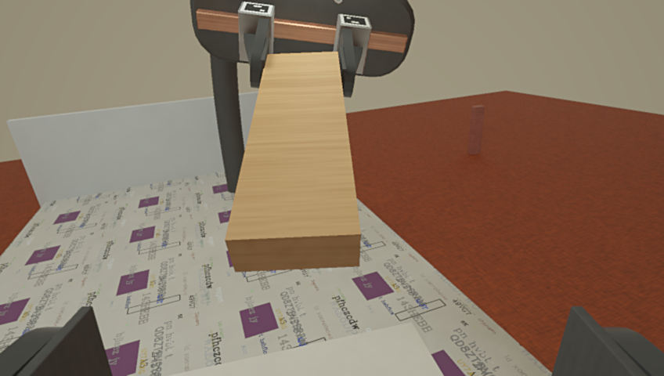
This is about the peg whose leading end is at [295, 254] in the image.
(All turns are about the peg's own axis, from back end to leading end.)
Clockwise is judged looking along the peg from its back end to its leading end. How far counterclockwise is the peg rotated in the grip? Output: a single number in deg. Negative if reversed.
-9

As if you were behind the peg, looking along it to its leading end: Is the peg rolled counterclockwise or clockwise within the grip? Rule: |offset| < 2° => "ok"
clockwise

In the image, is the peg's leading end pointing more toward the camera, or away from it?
toward
